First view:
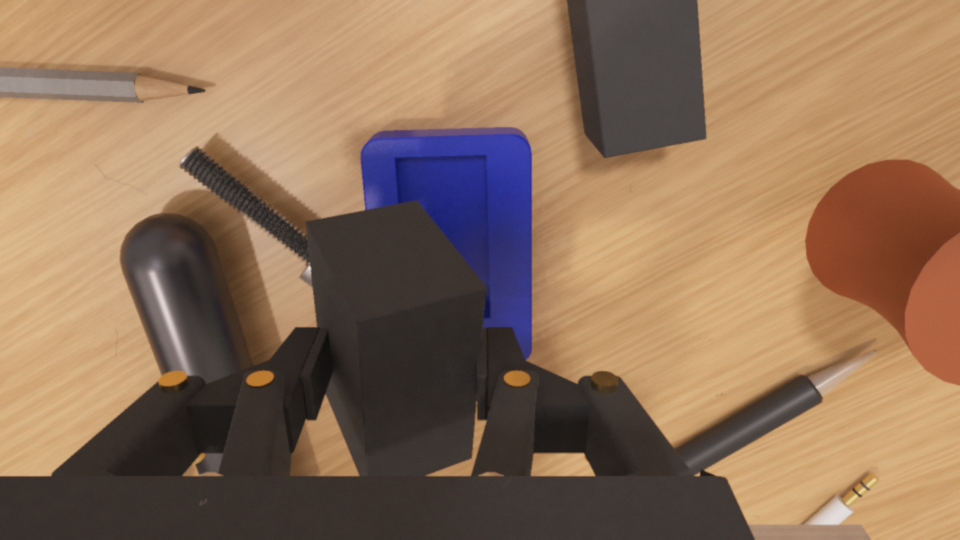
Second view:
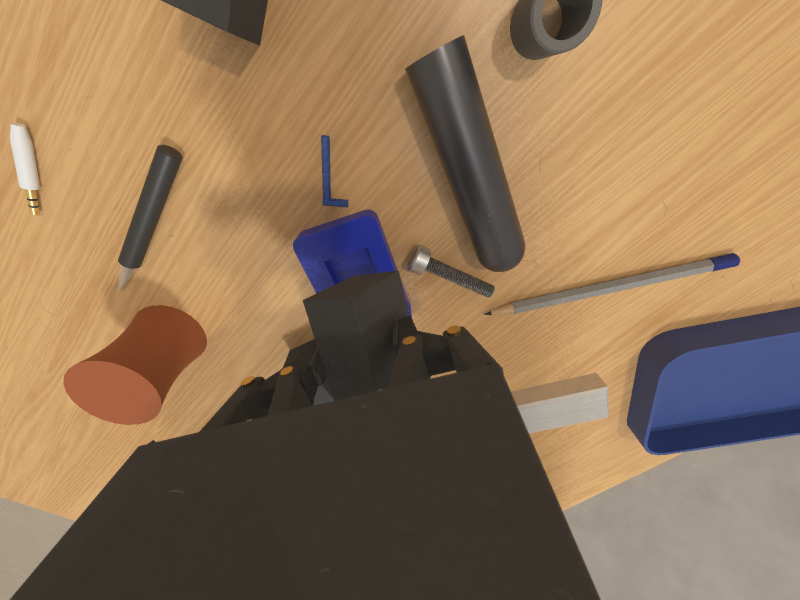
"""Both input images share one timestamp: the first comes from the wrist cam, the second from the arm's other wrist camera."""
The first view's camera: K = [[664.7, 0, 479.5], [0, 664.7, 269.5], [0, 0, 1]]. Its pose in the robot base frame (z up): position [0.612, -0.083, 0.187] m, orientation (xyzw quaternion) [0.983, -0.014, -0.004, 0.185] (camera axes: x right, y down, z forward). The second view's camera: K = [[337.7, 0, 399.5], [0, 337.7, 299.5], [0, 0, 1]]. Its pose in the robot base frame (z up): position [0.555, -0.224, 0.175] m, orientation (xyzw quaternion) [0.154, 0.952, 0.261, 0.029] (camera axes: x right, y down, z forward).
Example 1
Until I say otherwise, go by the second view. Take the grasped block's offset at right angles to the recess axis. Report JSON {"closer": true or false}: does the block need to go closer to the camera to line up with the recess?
{"closer": false}
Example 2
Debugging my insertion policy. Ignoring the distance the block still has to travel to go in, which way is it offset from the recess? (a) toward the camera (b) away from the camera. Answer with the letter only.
a
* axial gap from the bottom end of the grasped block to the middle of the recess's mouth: 37.8 mm
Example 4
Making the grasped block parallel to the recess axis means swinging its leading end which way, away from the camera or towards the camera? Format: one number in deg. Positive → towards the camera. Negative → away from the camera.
4
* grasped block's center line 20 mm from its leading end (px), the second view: (363, 343)
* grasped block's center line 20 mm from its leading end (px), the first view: (398, 356)
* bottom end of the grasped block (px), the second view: (388, 323)
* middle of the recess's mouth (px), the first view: (444, 241)
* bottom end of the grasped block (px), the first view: (367, 299)
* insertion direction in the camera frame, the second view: [-0.03, -0.51, 0.86]
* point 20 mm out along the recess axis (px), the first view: (440, 267)
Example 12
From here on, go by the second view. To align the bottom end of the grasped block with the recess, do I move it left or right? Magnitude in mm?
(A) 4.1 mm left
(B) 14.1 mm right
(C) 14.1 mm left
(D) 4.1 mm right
C
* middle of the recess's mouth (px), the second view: (362, 292)
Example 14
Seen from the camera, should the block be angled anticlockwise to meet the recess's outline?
Yes
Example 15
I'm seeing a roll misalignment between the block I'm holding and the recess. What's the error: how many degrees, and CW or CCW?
2° CW
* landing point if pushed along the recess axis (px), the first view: (388, 244)
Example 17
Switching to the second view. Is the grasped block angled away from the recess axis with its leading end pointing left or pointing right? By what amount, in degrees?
31° right
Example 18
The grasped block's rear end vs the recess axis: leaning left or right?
left
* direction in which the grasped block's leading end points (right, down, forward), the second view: [0.48, -0.34, 0.81]
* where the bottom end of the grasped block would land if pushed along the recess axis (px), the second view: (388, 284)
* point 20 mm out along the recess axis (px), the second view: (359, 312)
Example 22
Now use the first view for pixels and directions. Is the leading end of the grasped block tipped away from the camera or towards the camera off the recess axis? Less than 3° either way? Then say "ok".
towards
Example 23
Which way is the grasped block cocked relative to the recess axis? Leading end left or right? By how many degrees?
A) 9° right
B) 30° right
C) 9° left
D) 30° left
D
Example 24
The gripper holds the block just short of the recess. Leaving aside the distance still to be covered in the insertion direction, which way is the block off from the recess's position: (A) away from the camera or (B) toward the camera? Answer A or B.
A
